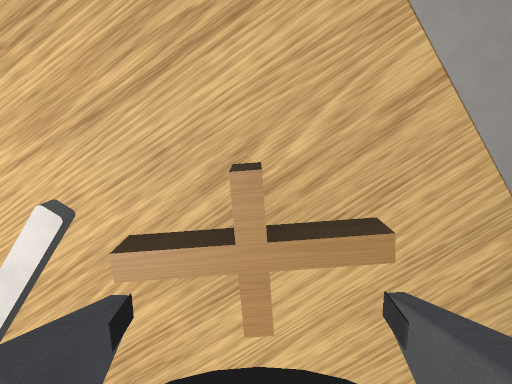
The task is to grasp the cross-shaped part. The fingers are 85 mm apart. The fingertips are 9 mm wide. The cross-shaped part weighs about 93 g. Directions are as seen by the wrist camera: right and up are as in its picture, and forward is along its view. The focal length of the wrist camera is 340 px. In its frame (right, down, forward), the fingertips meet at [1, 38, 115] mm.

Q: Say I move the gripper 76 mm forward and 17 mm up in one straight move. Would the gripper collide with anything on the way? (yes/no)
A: no
